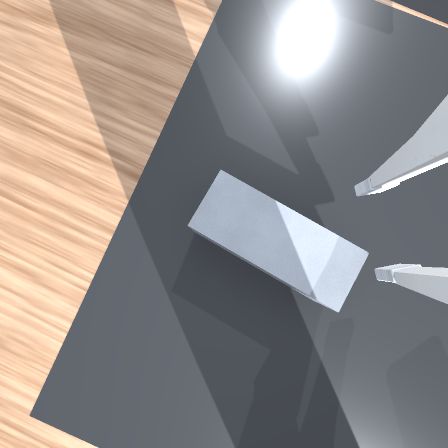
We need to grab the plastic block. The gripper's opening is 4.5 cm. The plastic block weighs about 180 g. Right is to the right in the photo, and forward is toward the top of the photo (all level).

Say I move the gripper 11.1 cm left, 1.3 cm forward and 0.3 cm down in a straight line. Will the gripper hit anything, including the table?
Yes.
